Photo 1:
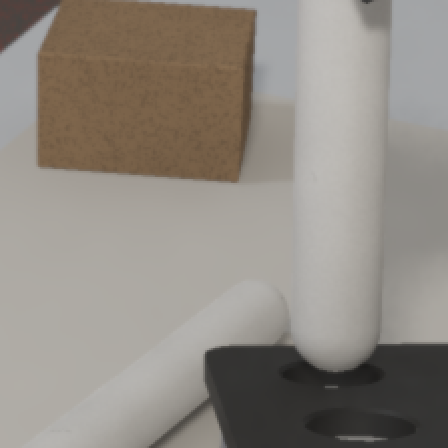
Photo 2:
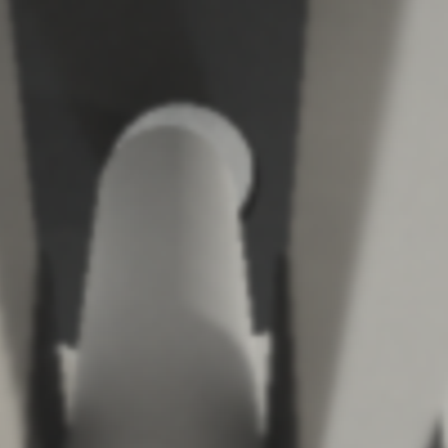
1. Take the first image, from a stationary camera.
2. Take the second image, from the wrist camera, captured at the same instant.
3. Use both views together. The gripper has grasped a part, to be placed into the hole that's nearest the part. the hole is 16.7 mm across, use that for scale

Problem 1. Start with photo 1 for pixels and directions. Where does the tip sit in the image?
(334, 368)
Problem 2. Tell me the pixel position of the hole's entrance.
(331, 372)
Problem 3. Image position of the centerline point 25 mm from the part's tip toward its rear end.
(338, 222)
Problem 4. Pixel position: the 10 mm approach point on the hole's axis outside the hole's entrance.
(333, 314)
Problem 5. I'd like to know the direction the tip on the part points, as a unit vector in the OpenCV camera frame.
[-0.01, 0.97, 0.24]
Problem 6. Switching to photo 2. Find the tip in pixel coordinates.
(167, 176)
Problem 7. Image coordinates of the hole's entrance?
(182, 180)
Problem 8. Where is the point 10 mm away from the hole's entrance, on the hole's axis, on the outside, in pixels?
(182, 209)
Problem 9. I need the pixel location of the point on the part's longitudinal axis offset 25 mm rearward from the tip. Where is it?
(166, 254)
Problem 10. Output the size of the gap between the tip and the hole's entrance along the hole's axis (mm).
0.2
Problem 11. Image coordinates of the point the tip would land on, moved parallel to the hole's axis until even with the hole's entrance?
(167, 176)
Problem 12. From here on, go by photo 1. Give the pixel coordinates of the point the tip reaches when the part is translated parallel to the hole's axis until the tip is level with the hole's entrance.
(334, 369)
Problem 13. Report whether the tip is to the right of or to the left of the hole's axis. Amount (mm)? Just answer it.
0.5 mm right
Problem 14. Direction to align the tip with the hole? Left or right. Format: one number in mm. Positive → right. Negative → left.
-0.5
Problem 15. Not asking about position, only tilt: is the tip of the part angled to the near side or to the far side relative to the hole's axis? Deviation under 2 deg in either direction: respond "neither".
neither
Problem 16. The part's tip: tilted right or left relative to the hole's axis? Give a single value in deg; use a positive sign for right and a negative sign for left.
0
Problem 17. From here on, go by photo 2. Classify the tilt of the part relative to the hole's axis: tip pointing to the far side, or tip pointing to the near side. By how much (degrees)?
0 deg
